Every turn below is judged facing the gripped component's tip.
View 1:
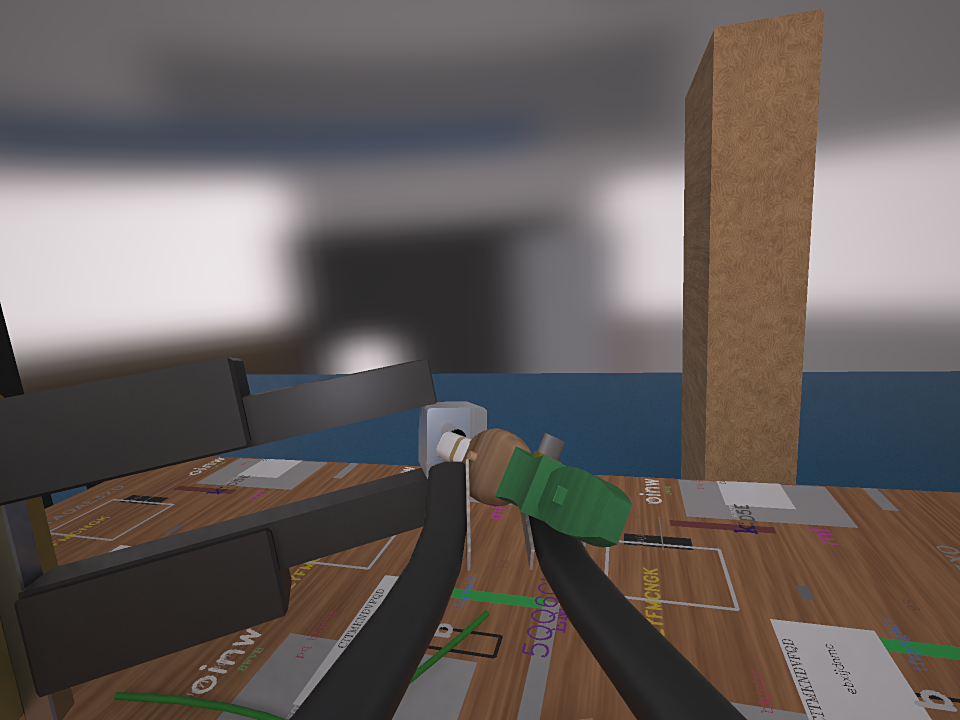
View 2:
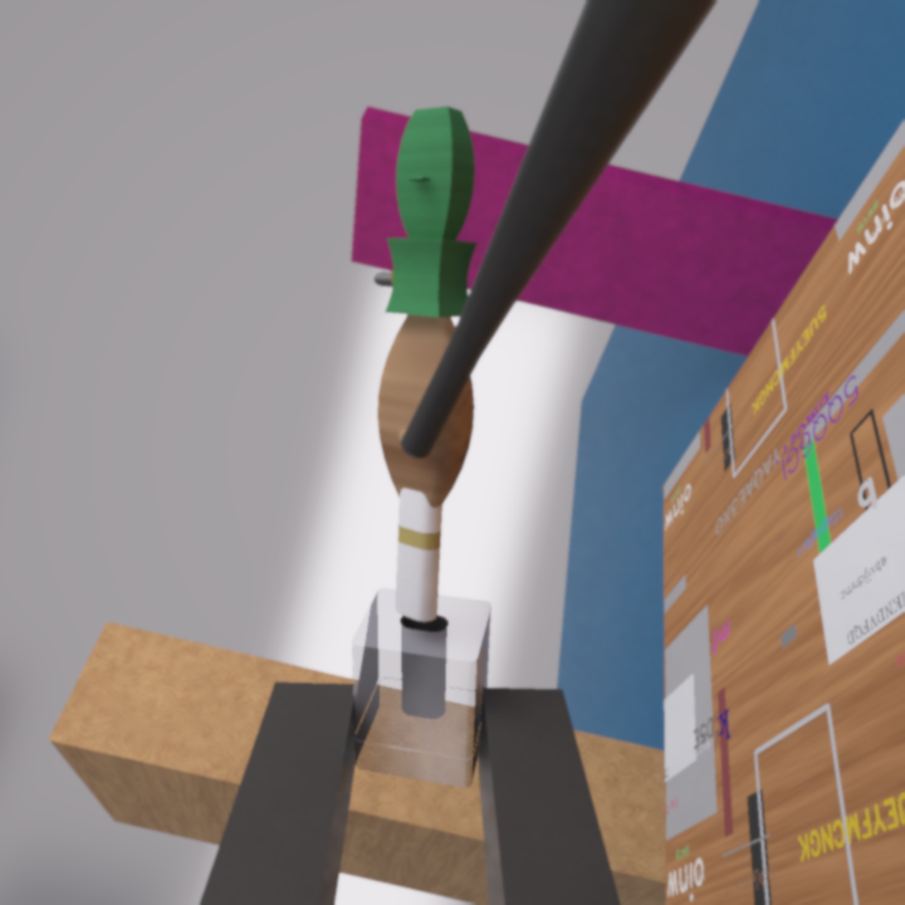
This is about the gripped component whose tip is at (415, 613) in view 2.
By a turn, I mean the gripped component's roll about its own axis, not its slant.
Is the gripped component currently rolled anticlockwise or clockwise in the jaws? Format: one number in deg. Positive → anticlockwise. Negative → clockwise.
+25

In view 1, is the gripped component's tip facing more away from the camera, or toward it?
Away
